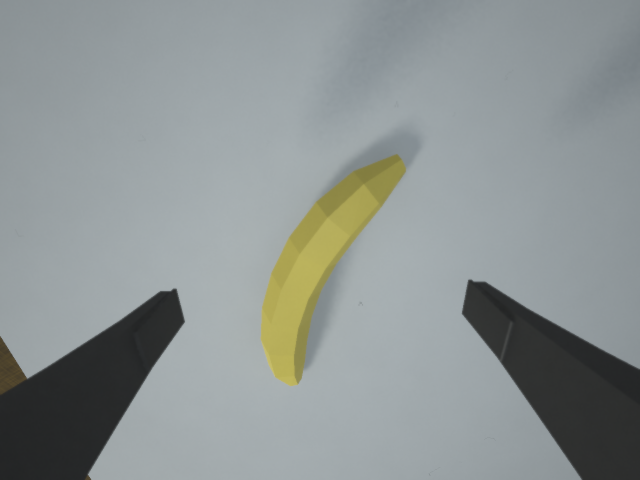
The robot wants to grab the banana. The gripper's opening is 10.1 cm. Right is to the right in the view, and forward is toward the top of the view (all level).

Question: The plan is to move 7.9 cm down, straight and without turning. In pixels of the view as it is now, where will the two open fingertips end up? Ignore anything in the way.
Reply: [240, 231] and [400, 226]

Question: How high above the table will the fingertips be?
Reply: -2.8 cm

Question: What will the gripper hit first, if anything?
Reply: The table

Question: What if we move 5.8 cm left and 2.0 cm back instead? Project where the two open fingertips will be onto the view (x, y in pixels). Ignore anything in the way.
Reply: [37, 350] and [301, 342]

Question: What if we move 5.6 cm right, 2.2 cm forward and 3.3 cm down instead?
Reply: [334, 219] and [562, 212]
